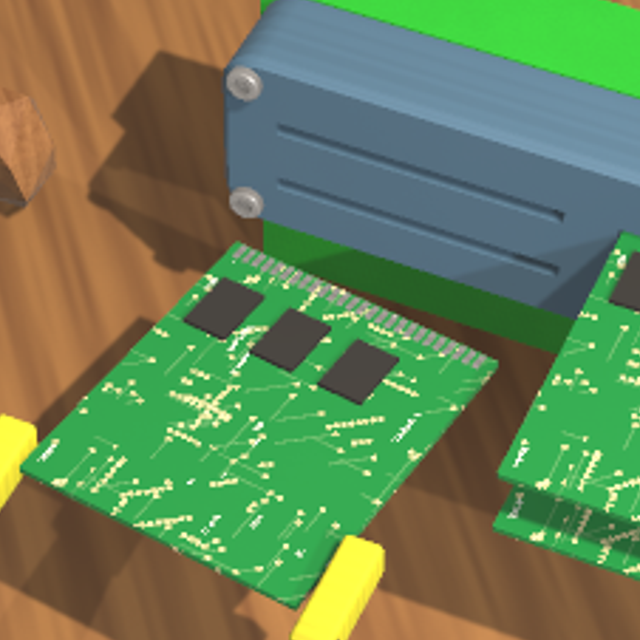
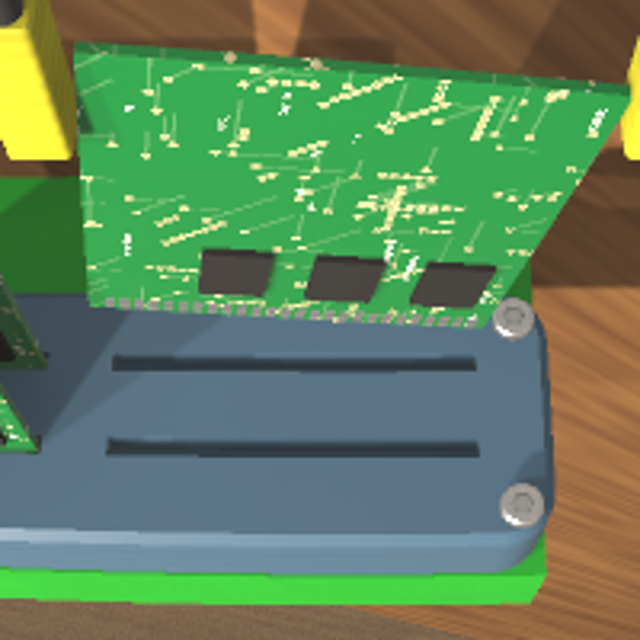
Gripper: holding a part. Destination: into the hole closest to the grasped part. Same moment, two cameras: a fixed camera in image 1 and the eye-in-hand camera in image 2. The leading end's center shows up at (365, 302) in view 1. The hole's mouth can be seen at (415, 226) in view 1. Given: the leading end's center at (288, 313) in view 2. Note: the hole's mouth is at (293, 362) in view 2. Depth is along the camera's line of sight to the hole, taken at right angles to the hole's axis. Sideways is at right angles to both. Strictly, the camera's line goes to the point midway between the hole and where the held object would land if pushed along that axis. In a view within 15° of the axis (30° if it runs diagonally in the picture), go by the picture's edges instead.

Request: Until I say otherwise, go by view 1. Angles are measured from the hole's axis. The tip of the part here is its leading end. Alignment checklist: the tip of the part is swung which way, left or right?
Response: right
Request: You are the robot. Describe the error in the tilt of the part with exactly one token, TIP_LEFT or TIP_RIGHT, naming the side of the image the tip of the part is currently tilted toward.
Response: TIP_RIGHT
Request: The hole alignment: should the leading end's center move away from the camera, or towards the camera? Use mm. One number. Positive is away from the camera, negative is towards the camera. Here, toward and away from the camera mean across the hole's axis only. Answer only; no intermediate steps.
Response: +2
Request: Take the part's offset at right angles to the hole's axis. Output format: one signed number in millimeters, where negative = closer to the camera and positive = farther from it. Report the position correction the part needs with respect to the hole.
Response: 2
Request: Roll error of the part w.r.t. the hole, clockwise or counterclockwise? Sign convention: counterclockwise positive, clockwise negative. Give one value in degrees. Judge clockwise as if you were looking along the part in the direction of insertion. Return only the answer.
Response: 0
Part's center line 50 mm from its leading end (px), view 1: (210, 475)
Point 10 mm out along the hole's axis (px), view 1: (394, 262)
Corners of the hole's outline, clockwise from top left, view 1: (276, 176), (559, 266), (558, 277), (276, 188)
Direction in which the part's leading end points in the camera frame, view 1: [0.51, -0.60, 0.62]
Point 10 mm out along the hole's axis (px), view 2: (290, 337)
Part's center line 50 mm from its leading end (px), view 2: (337, 146)
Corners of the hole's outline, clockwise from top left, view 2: (113, 352), (476, 353), (476, 371), (111, 370)
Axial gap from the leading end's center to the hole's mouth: 23 mm
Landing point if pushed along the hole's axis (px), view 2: (294, 373)
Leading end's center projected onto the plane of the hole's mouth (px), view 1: (415, 219)
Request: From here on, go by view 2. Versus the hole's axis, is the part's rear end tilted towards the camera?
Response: Yes
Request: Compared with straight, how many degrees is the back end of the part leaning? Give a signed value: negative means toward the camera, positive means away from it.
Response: -4°
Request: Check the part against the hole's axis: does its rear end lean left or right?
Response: Right
